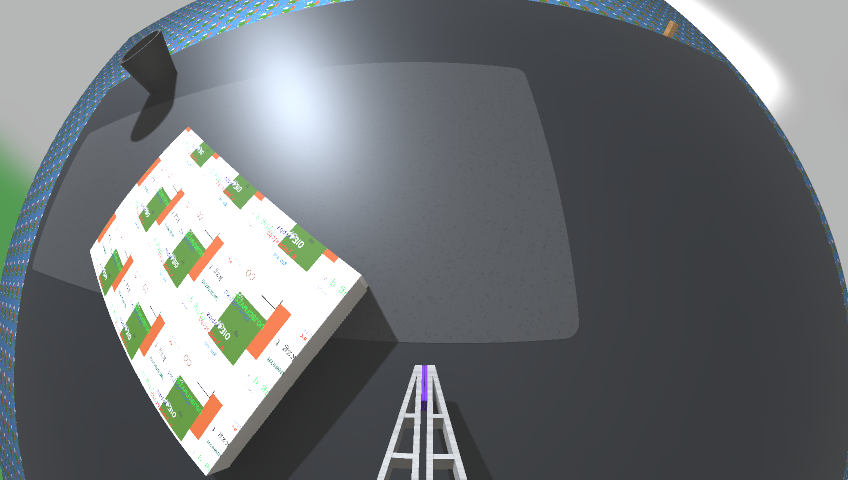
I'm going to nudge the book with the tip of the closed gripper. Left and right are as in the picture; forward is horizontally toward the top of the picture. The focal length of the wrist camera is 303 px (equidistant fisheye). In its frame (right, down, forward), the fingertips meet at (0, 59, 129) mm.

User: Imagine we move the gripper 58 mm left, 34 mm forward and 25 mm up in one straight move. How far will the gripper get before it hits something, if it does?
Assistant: All the way

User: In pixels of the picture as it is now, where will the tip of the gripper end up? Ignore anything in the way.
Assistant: (287, 281)

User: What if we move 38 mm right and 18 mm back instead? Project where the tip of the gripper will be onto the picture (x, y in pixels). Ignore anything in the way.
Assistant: (508, 405)
